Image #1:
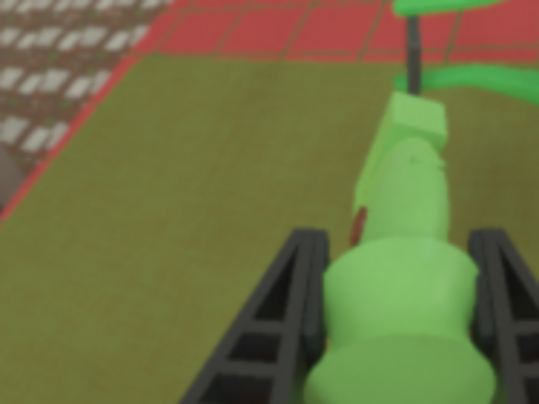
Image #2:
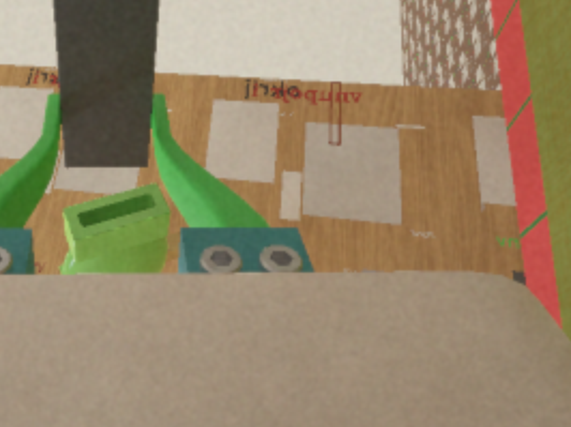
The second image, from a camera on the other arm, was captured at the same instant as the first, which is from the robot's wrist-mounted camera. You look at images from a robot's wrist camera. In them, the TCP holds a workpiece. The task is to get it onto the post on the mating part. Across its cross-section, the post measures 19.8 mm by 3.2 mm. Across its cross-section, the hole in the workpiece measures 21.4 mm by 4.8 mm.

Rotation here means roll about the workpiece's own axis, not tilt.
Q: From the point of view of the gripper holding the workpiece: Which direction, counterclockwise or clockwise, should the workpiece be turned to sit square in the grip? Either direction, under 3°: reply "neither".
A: counterclockwise
